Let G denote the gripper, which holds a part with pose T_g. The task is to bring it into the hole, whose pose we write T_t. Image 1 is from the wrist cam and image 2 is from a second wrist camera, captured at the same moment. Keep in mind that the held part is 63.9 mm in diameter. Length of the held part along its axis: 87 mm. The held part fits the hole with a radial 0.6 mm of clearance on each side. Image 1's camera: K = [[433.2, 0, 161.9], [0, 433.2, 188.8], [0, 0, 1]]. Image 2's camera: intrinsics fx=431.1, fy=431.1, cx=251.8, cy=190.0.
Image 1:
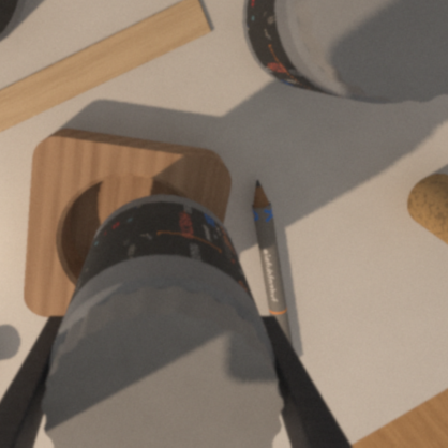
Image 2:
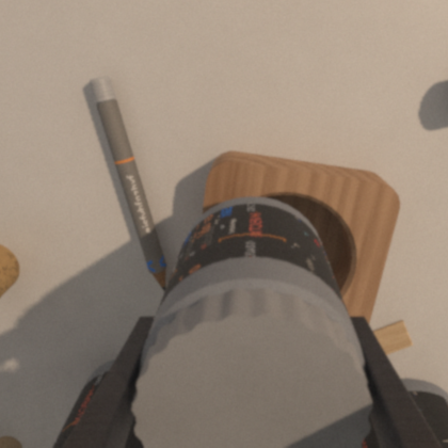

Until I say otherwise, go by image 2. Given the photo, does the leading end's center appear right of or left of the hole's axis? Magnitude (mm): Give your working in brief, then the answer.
Leading end at (252,263), hole at (283,262)
Gap along the axis ≈ 9.3 mm
Pushed straight in, it lands at (252,254)
Its miss has a component of 30.3 px left
Scale that way ≈ 2.14 px/mm
Offset = 30.3 / 2.14 = 14.2 mm
Answer: 14.2 mm left

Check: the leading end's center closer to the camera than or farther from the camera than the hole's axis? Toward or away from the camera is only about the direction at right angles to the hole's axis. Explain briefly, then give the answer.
Image 2: leading end at (252,263), hole at (283,262)
Image 1: leading end at (162,261), hole at (130,244)
Let g be the gap along the axis, d the offset away from image 2's camera, and s the offset to the right in image 2
s ≈ -14.2 mm
In image 2 it looks -1.5 mm out along the axis: 0.45 g + 0.89 d + 0.07 s = -1.5
In image 1 it looks 5.2 mm out along the axis: 0.41 g - 0.88 d + 0.23 s = 5.2
Solving: g = 9.3 mm, d = -5.3 mm
Answer: Closer
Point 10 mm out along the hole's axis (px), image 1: (129,254)
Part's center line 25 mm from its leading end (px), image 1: (162,290)
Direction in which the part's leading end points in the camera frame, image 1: [0.00, -0.29, 0.96]
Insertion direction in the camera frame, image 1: [0.00, -0.29, 0.96]
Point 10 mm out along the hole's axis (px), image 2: (284,272)
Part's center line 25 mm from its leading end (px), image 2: (252,292)
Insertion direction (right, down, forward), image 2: [0.00, -0.29, 0.96]
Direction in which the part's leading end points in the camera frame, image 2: [0.00, -0.29, 0.96]
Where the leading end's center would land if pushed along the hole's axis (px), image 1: (162,252)
